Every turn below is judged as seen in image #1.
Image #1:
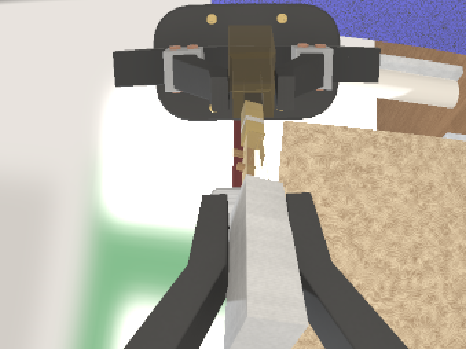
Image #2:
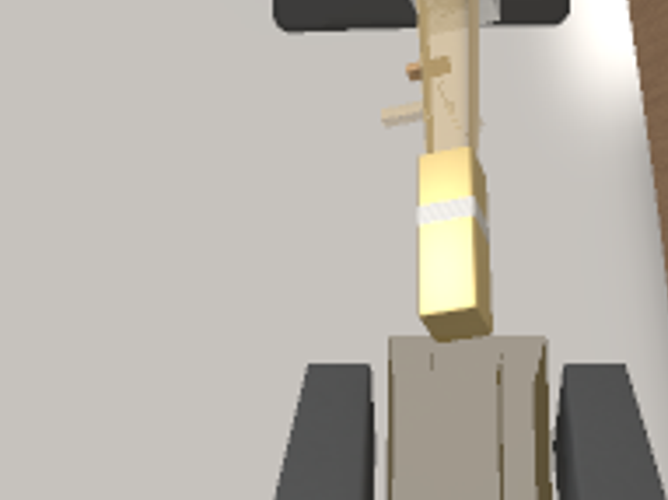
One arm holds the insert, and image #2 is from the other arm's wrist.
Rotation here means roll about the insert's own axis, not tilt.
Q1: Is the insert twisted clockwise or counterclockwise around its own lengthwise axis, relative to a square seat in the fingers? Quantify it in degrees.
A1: Clockwise, 17.4°
